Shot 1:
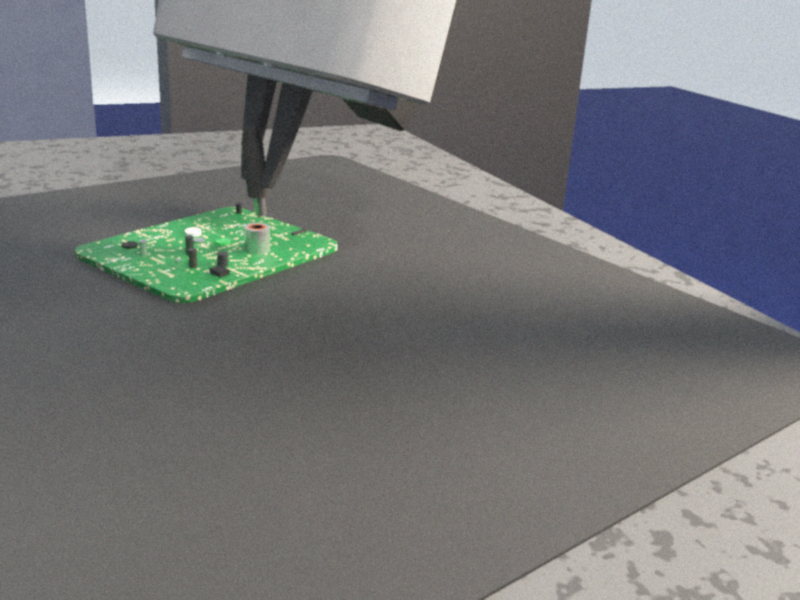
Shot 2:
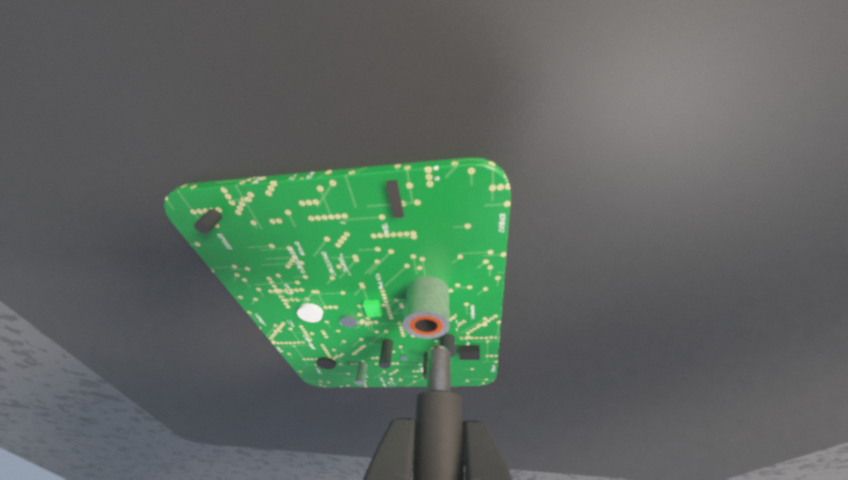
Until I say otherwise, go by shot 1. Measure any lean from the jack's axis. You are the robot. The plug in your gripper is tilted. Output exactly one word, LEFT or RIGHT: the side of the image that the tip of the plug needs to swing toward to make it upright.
LEFT
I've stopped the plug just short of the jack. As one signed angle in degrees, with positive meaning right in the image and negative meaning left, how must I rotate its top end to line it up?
6°
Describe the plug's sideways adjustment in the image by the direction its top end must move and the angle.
Right, 6°
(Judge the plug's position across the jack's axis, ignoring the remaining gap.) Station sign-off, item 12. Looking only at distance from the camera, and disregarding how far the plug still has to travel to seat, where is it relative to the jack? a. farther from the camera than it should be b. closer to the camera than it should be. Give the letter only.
b
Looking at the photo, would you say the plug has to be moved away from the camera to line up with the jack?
Yes
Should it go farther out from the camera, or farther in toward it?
Farther out from the camera, 2.9 mm.
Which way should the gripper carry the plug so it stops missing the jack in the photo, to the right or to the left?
It should carry it to the left.
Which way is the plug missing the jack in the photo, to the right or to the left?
It's missing it to the right.
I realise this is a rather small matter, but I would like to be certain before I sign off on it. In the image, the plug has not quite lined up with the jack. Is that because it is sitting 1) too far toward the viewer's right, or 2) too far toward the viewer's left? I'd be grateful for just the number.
1
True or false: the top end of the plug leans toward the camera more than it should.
True
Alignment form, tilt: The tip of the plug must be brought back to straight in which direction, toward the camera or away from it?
The tip must be brought back 5° toward the camera.
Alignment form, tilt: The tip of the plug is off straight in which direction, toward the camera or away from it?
The tip is off straight by 5° away from the camera.
